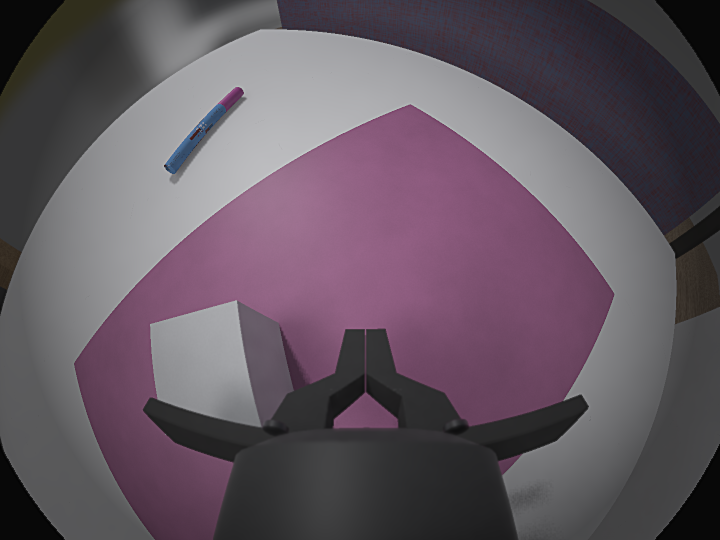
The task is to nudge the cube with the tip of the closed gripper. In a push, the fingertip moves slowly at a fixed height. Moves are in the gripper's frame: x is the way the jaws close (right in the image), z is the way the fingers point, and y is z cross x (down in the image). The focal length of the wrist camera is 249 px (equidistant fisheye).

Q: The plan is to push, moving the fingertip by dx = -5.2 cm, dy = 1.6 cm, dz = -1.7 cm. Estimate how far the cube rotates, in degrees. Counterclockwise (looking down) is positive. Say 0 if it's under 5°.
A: -34

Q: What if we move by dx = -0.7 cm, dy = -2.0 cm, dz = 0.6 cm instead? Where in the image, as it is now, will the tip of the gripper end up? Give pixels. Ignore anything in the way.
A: (344, 286)

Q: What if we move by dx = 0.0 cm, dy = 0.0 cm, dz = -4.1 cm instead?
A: (365, 438)

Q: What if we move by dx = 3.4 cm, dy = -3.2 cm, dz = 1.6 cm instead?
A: (452, 246)

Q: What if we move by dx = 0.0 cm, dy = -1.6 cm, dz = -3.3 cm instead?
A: (365, 380)
